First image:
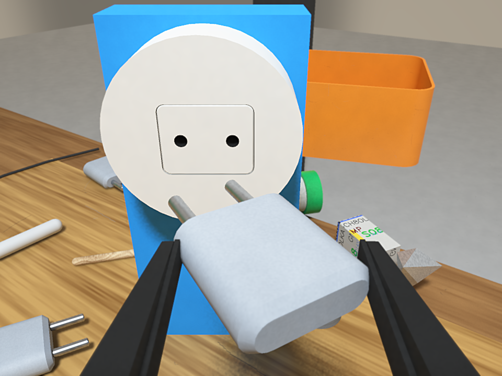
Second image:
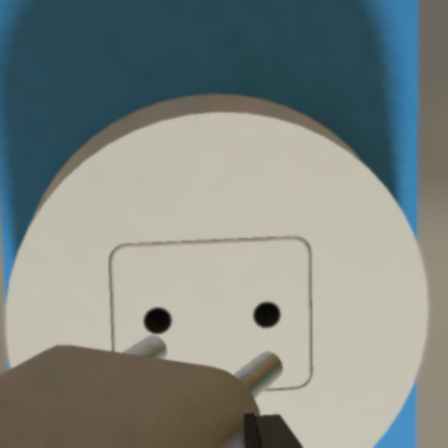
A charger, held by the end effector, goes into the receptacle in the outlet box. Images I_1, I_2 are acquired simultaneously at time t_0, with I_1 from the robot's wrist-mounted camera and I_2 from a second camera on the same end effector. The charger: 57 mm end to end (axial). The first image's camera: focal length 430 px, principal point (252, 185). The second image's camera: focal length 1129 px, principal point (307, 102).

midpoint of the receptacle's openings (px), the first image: (206, 141)
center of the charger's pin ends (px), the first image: (203, 192)
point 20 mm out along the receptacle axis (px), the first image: (200, 165)
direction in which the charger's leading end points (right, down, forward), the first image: [-0.50, -0.44, 0.74]
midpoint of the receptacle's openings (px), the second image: (212, 317)
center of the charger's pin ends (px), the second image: (212, 356)
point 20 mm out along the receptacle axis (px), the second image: (218, 360)
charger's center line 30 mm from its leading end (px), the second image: (99, 436)
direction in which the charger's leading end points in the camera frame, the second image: [0.39, -0.13, 0.91]
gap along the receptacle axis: 29.6 mm
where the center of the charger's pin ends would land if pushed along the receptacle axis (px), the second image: (204, 293)
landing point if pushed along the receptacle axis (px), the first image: (211, 152)

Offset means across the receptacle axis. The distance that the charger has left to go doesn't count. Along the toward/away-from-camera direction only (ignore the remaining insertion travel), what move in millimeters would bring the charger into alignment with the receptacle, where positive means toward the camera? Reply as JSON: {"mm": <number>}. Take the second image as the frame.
{"mm": -4.6}

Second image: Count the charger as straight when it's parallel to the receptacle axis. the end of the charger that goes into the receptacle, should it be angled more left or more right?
left

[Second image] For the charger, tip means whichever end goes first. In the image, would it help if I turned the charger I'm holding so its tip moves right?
No

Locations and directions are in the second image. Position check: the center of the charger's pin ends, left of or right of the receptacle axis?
left

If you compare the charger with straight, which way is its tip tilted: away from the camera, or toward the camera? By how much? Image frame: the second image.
Away from the camera, 5 degrees
